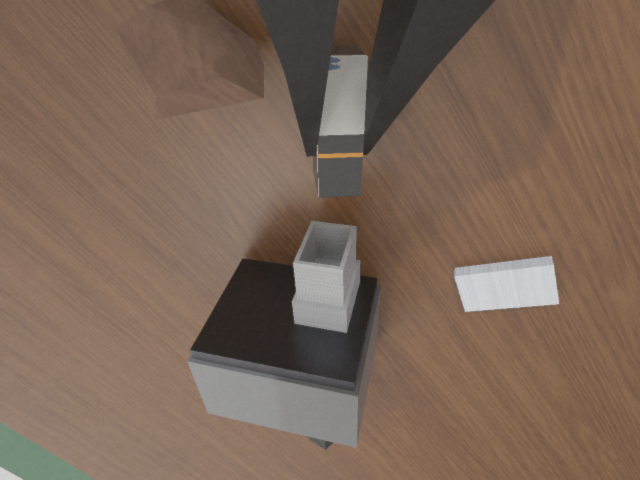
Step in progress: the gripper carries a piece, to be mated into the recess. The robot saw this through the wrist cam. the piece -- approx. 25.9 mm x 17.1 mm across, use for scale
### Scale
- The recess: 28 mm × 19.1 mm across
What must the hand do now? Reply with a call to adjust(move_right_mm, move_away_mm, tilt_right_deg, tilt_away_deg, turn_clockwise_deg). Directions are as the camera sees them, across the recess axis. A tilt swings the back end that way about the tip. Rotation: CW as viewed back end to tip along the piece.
adjust(-5.1, 0.5, -2, -9, 20)

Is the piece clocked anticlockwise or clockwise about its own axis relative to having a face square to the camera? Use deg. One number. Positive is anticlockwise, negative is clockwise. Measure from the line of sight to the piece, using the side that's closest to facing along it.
7
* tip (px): [335, 184]
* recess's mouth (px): [326, 243]
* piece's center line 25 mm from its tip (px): [336, 125]
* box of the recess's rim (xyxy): [298, 223, 351, 266]
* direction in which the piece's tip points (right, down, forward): [0.00, 0.86, 0.51]
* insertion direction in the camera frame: [0.04, 0.77, 0.64]
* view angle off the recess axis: 50°

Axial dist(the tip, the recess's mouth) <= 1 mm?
no
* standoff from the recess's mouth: 33.2 mm
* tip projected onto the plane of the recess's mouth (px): [337, 244]
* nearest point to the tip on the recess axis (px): [323, 184]
